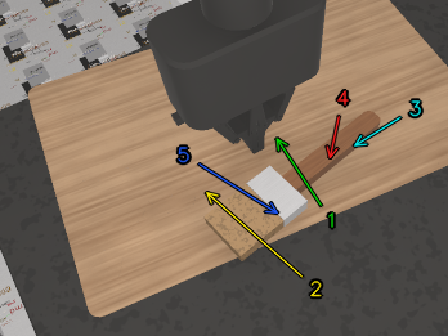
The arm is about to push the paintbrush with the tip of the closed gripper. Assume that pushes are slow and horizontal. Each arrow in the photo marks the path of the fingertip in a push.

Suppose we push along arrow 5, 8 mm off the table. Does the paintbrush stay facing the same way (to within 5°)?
No.

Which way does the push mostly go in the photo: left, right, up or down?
right

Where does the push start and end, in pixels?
From (199, 164) to (276, 212)
